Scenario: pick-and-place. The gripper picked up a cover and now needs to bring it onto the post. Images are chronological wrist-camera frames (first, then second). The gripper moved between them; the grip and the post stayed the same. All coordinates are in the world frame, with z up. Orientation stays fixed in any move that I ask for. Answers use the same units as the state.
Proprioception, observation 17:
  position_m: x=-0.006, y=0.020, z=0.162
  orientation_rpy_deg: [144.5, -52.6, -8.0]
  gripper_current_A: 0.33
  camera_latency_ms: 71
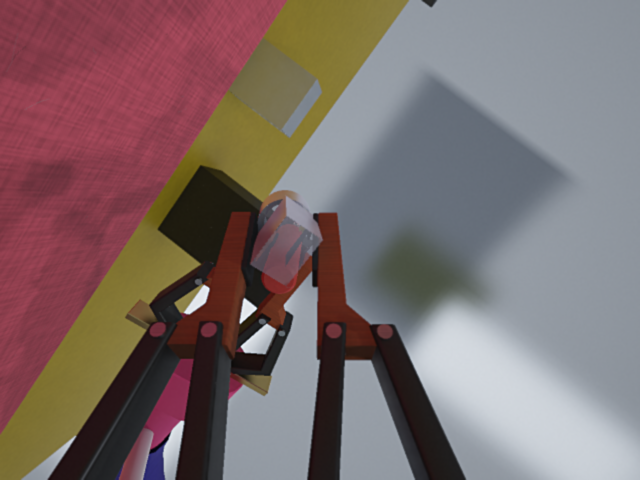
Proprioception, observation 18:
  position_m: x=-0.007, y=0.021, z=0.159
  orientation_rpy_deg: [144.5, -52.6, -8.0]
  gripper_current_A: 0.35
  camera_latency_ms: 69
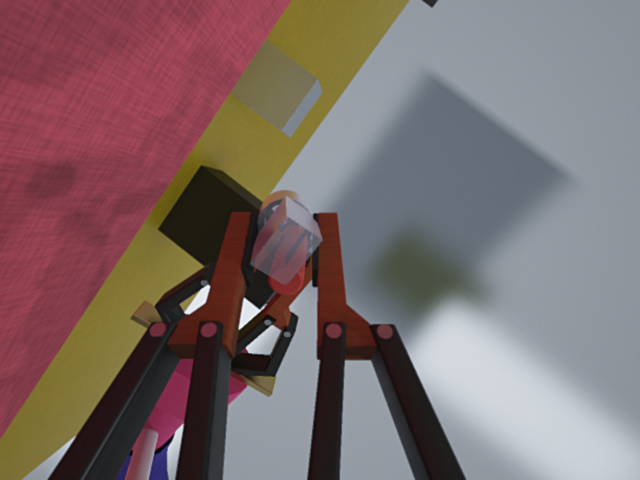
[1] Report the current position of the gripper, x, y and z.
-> x=-0.007, y=0.021, z=0.159

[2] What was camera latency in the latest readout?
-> 69 ms
